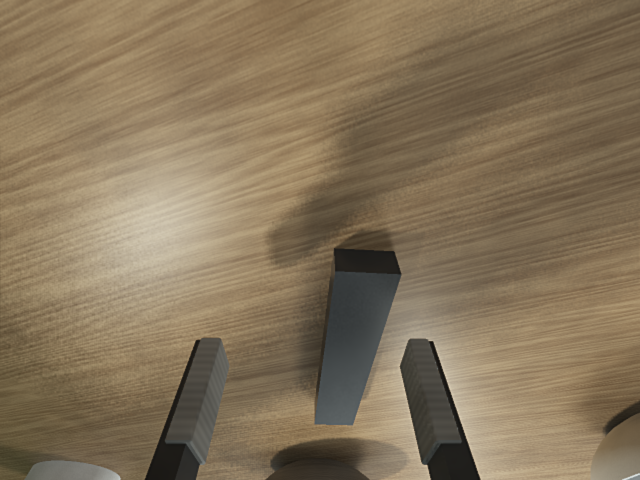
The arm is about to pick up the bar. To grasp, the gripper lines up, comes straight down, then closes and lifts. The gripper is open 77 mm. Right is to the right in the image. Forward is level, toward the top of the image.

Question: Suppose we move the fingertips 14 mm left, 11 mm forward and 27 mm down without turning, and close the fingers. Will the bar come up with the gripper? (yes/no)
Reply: no
